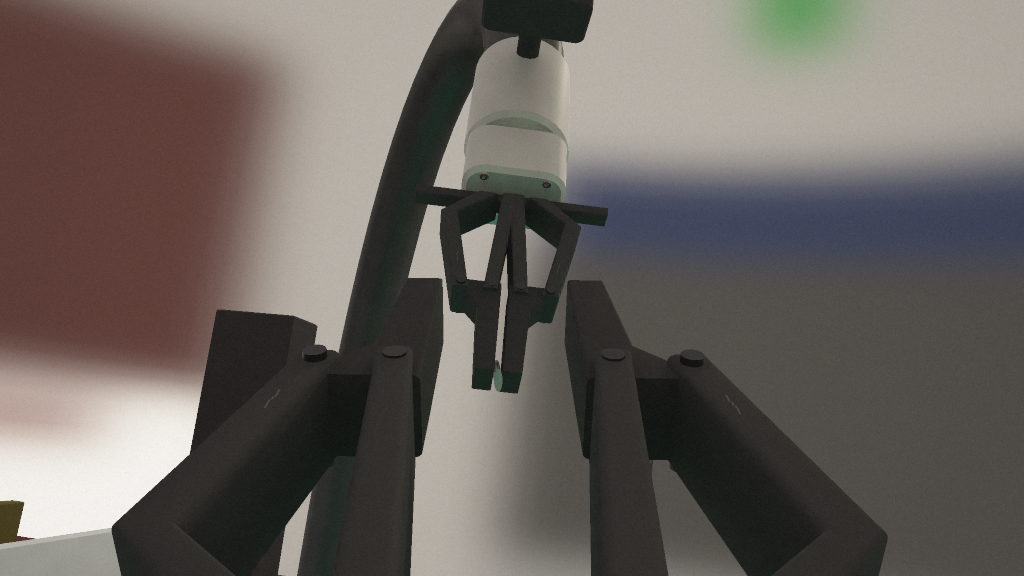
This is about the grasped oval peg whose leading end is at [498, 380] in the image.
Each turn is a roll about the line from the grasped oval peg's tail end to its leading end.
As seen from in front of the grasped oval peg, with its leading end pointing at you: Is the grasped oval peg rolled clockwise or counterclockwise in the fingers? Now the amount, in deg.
7.4 degrees counterclockwise
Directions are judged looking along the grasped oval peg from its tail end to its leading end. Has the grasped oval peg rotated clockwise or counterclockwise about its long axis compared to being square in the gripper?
clockwise
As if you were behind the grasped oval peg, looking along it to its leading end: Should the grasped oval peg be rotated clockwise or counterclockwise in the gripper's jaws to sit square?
counterclockwise
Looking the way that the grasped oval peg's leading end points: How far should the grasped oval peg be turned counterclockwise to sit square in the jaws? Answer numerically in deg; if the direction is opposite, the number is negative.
7.4
